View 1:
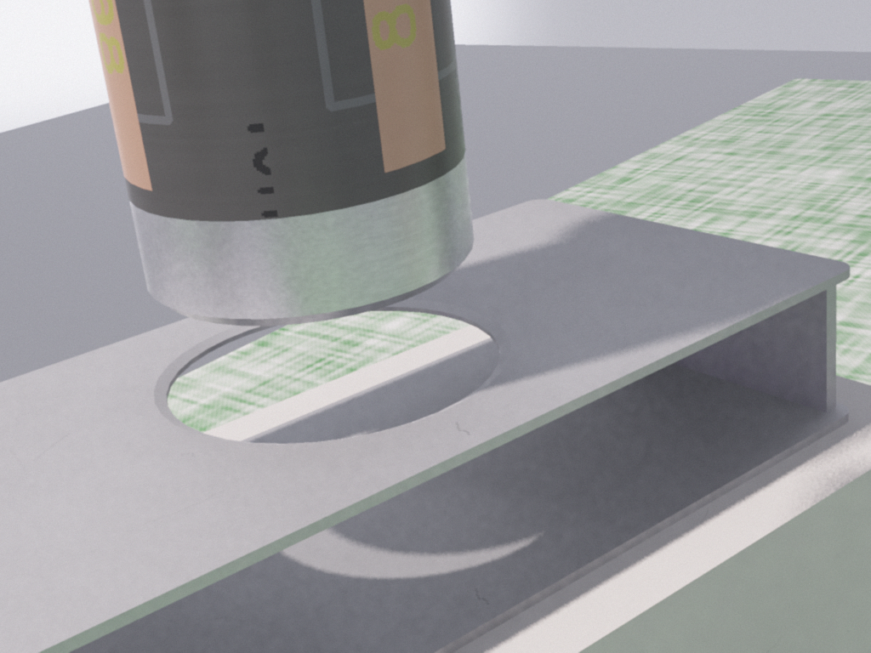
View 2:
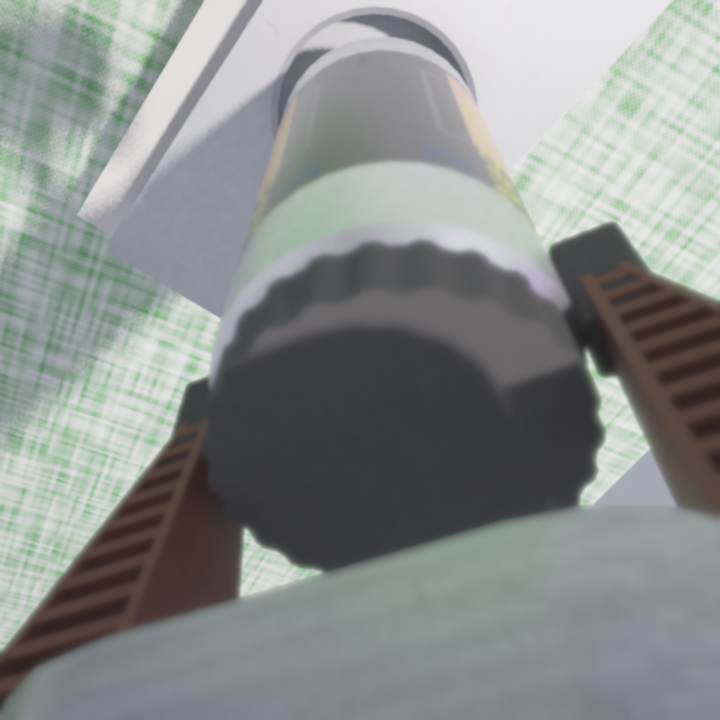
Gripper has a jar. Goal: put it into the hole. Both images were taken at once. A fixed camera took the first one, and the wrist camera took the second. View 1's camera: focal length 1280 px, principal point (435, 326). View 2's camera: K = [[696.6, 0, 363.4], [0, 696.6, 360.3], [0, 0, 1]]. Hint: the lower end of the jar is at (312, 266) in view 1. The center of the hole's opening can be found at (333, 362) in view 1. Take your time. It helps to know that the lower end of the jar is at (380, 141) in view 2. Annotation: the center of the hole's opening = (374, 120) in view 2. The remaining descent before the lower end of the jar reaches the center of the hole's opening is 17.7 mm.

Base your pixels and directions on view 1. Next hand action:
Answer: It's lined up and straight, so guide it straight in.
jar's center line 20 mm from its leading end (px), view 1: (295, 152)
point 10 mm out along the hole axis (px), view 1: (325, 309)
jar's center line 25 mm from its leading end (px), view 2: (382, 174)
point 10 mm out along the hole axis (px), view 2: (375, 131)
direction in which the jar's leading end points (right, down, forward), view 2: [0.00, -0.58, 0.81]
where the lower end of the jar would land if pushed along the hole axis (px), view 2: (378, 121)
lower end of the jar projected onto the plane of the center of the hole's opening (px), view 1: (327, 361)

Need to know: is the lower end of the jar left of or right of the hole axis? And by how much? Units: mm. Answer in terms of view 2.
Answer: 1 mm right
